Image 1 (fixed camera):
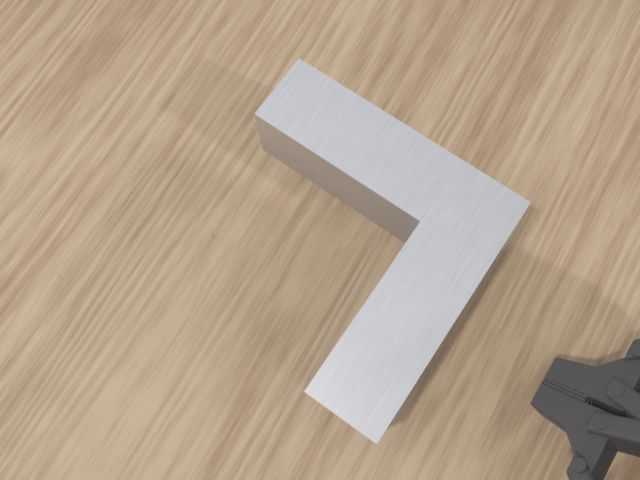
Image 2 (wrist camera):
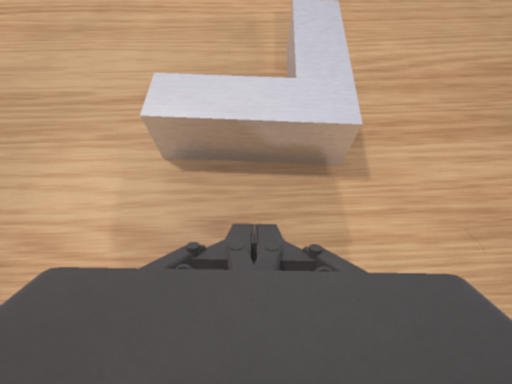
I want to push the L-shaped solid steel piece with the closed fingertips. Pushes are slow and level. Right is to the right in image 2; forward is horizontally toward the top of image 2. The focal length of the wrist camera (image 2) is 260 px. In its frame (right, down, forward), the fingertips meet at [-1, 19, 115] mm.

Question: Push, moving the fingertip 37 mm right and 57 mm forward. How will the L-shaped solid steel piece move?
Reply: It slides, and turns counterclockwise by about 15° (seen from above).
